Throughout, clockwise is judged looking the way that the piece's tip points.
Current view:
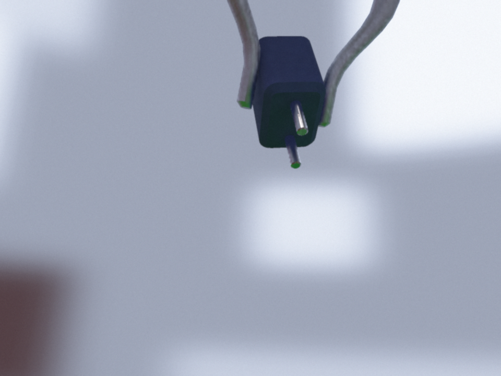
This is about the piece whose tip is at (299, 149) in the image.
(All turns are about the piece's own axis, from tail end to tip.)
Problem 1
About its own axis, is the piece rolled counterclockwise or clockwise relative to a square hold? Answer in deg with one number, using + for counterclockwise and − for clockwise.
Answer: -18
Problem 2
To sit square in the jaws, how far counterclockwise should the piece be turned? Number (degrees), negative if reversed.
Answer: 18
